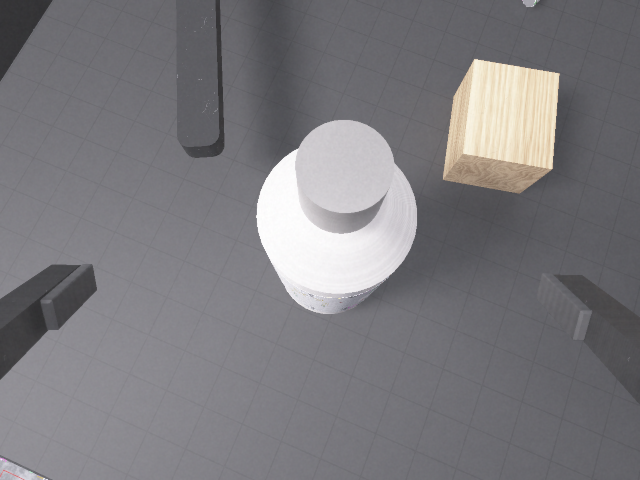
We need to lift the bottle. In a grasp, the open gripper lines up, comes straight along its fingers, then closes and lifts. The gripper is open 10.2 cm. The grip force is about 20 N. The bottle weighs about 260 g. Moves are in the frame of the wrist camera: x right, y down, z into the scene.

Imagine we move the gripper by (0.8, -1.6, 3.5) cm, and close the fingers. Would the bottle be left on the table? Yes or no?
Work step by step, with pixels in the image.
Open fingertips: (177, 214) and (509, 221)
Their height above the table: 14.2 cm
Way in: clear.
The fingers overlap it by 1.0 cm from their tips.
They meet a corner or a slope.
That's too steep for friction to hold.
Answer: Yes

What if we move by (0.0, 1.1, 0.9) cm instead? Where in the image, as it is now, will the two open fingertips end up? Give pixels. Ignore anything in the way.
(113, 316) and (521, 325)

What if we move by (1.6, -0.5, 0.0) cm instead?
(164, 255) and (606, 264)
